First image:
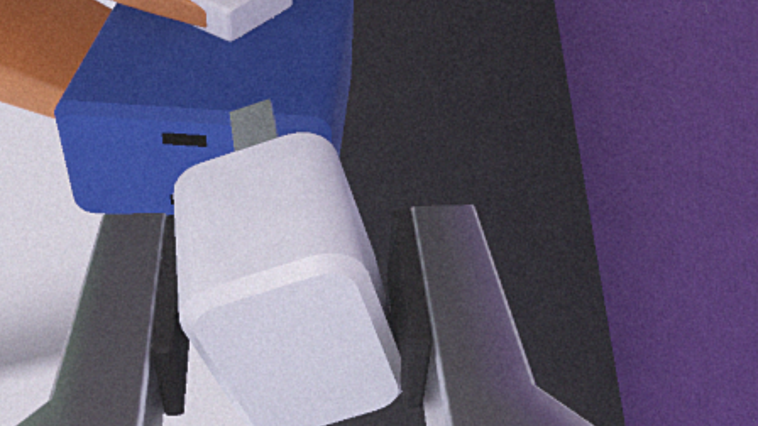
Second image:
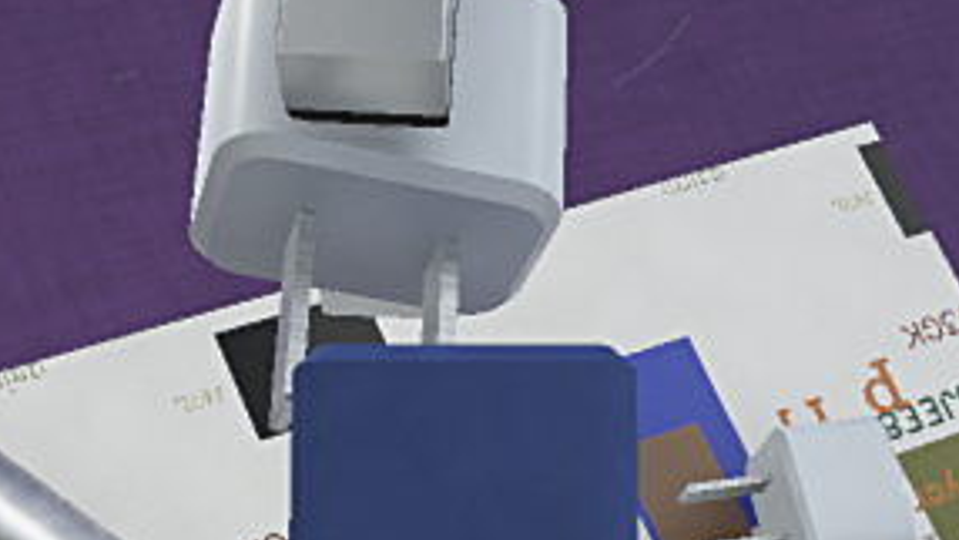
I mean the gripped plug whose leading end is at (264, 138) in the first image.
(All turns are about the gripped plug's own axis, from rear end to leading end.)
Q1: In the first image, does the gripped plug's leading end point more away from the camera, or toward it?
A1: Away
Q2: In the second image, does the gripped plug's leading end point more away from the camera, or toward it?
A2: Toward
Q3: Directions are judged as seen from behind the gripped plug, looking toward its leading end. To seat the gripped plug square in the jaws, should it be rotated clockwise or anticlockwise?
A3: Clockwise
